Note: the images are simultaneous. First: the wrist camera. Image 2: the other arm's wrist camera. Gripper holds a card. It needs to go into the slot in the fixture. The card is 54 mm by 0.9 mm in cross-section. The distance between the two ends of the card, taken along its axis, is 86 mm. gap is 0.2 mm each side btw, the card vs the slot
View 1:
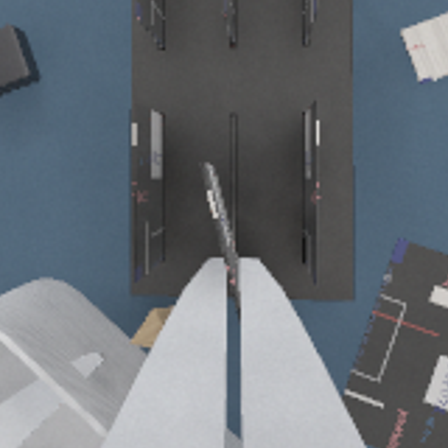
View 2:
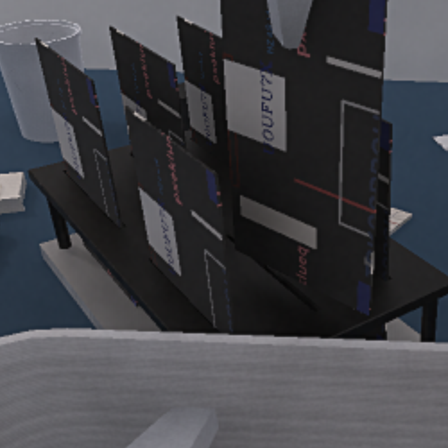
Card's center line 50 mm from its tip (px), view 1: [230, 257]
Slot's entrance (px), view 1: [232, 188]

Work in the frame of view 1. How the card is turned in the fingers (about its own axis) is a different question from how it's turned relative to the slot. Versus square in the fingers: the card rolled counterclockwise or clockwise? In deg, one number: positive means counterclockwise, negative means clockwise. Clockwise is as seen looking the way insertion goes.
14

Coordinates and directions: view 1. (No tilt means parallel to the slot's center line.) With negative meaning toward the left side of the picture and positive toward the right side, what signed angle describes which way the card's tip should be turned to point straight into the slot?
+3°

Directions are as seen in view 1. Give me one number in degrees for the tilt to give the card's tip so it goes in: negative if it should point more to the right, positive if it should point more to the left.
-3°
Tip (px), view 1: [231, 239]

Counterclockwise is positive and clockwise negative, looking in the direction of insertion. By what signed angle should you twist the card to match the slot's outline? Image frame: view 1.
-14°

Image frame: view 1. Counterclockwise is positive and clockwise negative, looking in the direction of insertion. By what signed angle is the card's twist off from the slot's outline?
+14°
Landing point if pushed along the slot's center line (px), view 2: [299, 295]
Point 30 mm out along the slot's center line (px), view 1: [228, 190]
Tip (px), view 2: [298, 280]
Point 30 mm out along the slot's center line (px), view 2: [262, 183]
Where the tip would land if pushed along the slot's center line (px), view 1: [232, 237]
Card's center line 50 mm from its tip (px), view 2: [297, 120]
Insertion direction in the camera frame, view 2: [-0.03, 0.84, 0.55]

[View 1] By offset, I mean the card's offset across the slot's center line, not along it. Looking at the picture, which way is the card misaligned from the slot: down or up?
Down

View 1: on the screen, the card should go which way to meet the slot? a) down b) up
b
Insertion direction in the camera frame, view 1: [0.14, 0.02, 0.99]
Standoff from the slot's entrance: 0.0055 m
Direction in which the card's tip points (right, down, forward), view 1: [0.10, 0.02, 1.00]
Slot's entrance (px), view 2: [268, 268]

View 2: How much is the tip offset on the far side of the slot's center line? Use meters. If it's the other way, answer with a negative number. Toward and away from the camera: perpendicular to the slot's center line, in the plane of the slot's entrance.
-0.0160

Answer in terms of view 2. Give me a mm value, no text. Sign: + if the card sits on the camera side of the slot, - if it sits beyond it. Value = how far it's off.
16.0
